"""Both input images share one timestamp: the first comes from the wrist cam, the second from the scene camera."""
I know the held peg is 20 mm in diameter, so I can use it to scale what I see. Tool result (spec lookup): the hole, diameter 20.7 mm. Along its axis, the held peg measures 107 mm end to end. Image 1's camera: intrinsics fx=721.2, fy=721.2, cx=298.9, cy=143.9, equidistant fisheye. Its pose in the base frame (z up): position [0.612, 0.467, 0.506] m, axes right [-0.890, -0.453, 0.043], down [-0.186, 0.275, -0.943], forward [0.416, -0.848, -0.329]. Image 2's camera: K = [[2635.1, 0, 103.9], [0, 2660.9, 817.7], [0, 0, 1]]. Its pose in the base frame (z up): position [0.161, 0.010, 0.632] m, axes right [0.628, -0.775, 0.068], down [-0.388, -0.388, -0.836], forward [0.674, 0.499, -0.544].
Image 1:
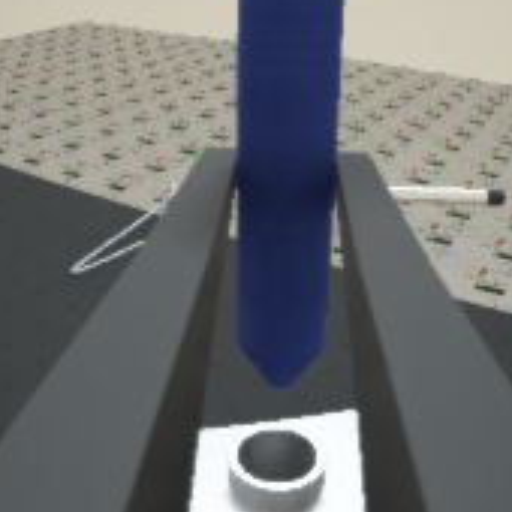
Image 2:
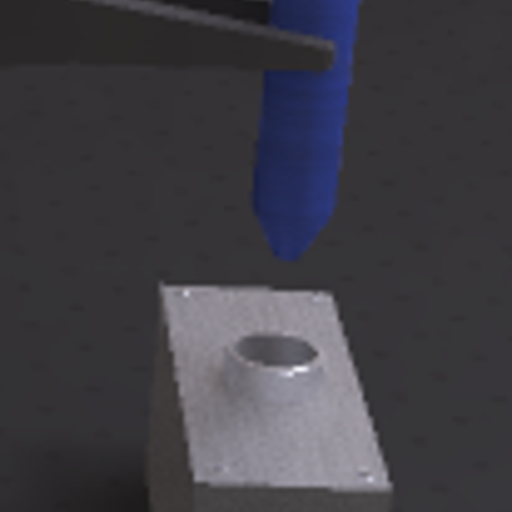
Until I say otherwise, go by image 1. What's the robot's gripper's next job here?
It's lined up and straight, so slide it straight in.
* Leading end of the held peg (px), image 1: [280, 380]
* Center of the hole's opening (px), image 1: [277, 455]
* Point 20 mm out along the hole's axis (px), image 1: [279, 395]
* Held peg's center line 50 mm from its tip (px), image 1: [285, 183]
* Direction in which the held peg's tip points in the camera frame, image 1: [-0.03, 0.94, 0.33]
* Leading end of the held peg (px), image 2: [286, 256]
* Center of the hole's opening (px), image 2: [275, 350]
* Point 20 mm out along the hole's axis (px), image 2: [284, 273]
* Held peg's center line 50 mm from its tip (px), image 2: [310, 48]
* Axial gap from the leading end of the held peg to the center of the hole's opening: 24 mm
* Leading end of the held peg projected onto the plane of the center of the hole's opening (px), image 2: [276, 350]
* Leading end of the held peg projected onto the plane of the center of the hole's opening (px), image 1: [277, 454]
